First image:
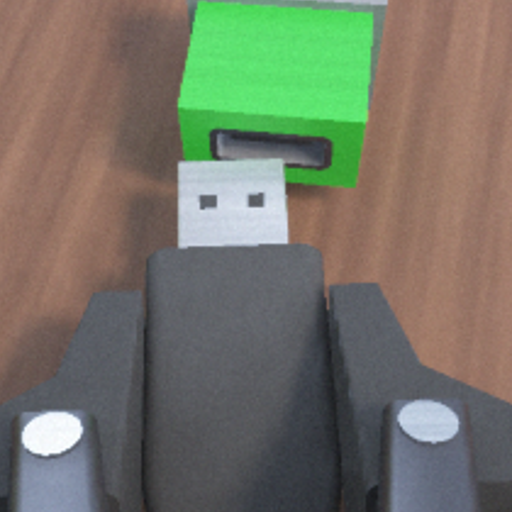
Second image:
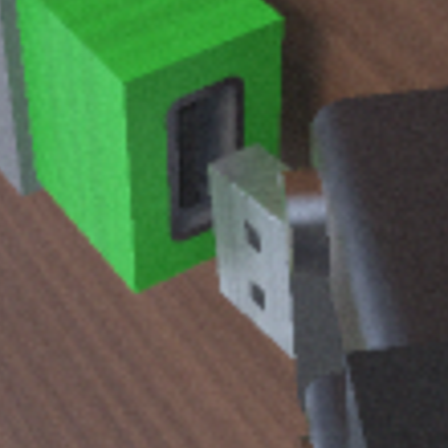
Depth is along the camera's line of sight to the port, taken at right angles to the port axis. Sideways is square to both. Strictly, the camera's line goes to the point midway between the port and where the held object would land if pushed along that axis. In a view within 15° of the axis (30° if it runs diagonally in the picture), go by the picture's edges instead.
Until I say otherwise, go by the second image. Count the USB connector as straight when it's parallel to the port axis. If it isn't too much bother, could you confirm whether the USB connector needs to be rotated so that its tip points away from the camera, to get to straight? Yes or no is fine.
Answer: No
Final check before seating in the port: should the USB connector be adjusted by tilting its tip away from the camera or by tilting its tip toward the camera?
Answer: It should be adjusted by tilting its tip 8.0° toward the camera.
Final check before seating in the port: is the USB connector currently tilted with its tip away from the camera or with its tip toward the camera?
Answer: It is tilted with its tip 8.0° away from the camera.
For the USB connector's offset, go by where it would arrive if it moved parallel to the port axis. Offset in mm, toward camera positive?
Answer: -4 mm
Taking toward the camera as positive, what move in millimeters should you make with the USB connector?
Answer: 4 mm
